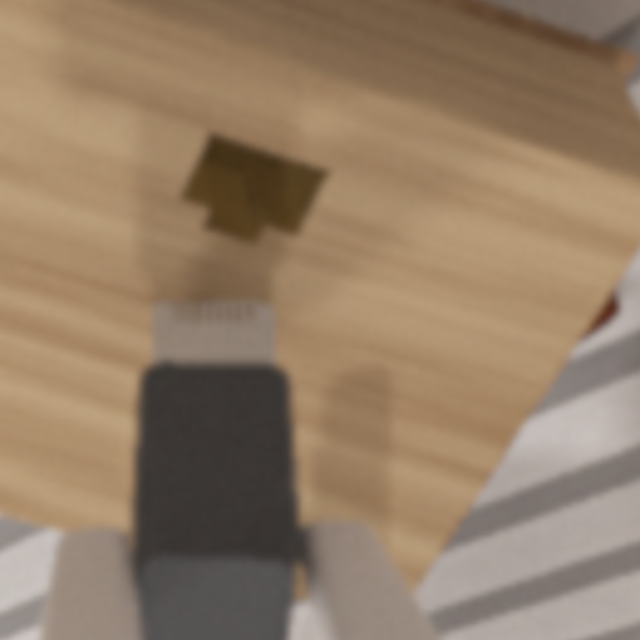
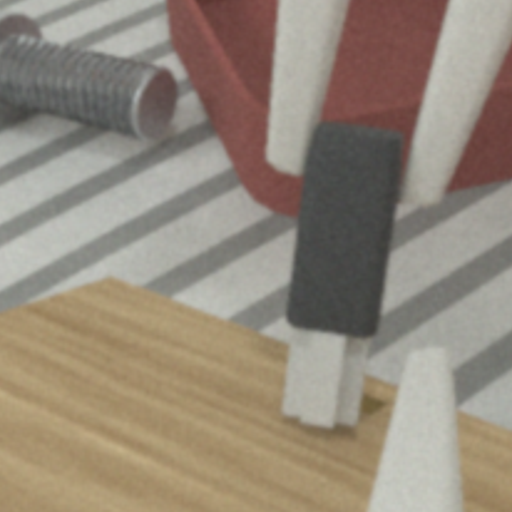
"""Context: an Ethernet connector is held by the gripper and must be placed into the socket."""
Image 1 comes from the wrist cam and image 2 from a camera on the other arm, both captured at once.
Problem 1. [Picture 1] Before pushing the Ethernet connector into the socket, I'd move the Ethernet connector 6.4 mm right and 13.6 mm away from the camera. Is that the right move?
Not yet. That move goes the wrong way. Swing the Ethernet connector's rear end 4° right and 3° away from the camera, pivoting on its tip. Turn it 21° clockwise, as seen from its rear end. Move the Ethernet connector 6.4 mm right and 13.6 mm toward the camera. Then push it straight in.
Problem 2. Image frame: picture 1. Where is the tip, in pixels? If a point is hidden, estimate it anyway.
(211, 331)
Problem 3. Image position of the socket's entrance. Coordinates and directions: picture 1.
(254, 185)
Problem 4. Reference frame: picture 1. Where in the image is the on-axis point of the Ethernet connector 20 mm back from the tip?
(212, 441)
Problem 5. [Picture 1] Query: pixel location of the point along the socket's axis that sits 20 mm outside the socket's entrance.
(276, 295)
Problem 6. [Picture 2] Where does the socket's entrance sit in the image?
(348, 396)
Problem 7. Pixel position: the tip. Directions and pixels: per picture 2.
(320, 413)
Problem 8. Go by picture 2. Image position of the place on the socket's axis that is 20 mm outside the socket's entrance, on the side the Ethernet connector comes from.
(373, 287)
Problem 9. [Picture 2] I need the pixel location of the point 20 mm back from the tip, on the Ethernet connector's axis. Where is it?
(337, 292)
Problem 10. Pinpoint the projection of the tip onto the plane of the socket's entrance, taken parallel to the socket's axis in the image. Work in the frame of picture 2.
(318, 426)
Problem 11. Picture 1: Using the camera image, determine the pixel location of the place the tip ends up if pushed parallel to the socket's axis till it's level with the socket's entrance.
(209, 319)
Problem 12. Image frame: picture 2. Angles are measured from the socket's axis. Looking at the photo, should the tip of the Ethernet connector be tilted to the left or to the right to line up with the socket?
To the left.
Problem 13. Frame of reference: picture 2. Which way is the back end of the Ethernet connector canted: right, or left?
It's canted left.
